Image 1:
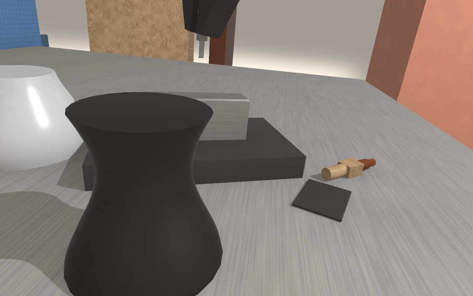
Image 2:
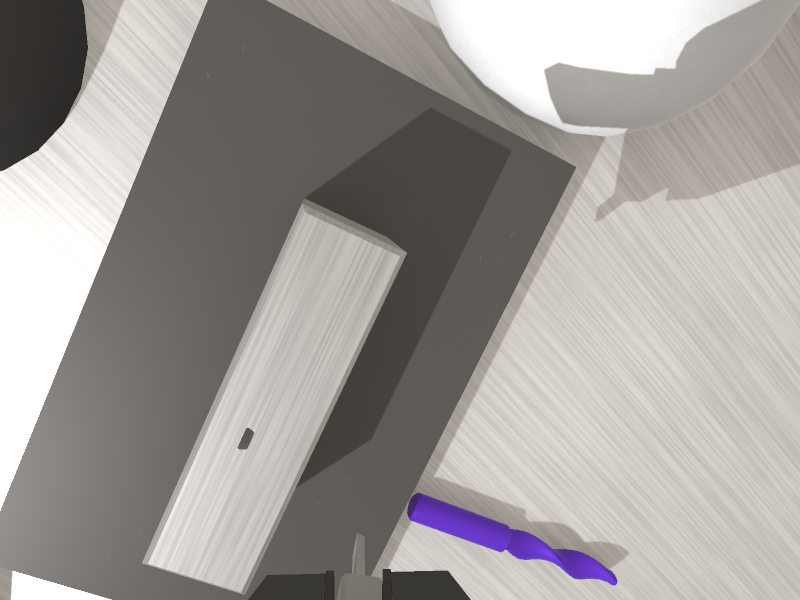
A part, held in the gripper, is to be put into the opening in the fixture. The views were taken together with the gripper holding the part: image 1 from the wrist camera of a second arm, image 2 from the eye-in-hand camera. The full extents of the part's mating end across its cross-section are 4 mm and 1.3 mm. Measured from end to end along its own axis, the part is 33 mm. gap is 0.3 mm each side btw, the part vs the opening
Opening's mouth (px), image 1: (206, 96)
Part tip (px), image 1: (200, 57)
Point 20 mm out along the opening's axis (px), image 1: (207, 67)
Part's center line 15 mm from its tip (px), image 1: (202, 36)
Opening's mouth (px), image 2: (246, 439)
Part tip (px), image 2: (358, 545)
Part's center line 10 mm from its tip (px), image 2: (358, 587)
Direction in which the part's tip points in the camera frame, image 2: [-0.07, -0.16, 0.98]
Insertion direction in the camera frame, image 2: [-0.14, -0.20, 0.97]
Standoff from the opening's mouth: 23.8 mm
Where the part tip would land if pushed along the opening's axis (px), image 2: (349, 470)
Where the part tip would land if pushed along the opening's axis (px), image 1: (199, 89)
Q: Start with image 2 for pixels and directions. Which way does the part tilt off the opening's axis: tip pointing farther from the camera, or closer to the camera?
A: Farther
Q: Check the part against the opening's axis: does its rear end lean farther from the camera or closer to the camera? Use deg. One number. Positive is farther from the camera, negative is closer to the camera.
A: -2
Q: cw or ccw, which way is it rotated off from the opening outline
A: ccw
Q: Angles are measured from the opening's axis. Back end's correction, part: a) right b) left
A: a
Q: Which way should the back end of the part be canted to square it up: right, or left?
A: It should be canted right.
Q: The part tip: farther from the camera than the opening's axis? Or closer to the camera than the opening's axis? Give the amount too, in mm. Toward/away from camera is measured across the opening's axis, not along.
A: Farther, 6.1 mm
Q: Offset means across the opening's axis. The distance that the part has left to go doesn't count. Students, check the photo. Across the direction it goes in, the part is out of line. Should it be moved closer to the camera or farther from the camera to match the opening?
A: Closer
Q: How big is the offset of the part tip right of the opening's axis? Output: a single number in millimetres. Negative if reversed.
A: 19.2
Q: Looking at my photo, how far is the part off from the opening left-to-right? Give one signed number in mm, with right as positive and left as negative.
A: +19.2 mm
